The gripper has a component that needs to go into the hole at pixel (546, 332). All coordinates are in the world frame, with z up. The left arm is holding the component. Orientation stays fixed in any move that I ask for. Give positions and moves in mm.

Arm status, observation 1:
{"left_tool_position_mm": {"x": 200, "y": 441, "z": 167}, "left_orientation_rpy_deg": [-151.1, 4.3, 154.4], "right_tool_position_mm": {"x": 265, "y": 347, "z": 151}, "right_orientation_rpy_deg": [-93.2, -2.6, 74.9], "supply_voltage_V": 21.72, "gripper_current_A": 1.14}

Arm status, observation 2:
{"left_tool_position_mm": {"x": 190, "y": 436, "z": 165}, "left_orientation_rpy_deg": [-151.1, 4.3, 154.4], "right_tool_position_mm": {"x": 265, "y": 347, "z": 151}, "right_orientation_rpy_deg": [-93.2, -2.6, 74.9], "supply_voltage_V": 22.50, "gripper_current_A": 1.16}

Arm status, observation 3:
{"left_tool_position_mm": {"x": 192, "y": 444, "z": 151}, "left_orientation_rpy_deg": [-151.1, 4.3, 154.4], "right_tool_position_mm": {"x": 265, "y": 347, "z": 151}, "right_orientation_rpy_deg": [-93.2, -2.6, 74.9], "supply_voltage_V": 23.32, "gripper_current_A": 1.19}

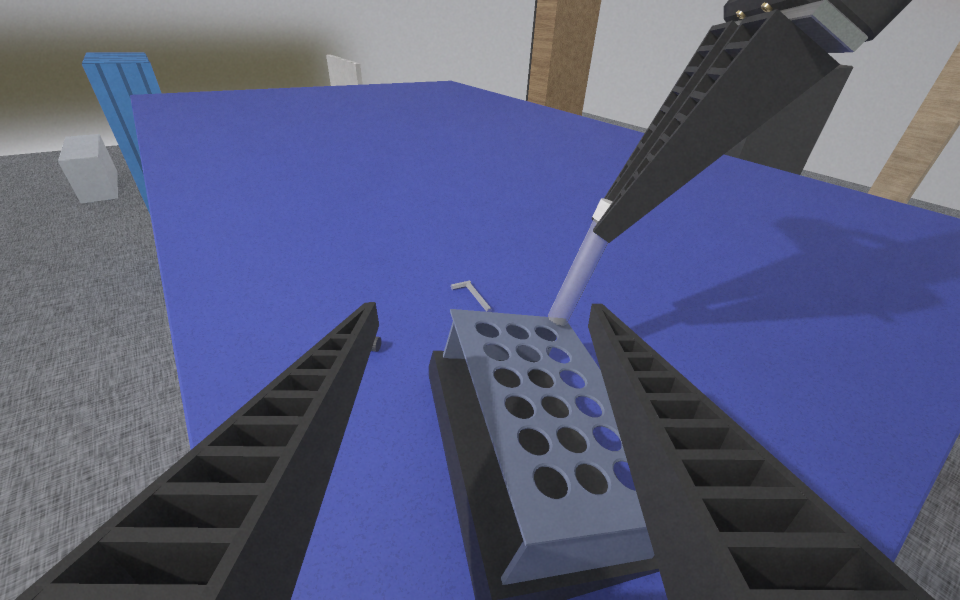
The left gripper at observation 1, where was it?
{"x": 200, "y": 441, "z": 167}
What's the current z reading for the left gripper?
151 mm
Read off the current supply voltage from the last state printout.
23.32 V
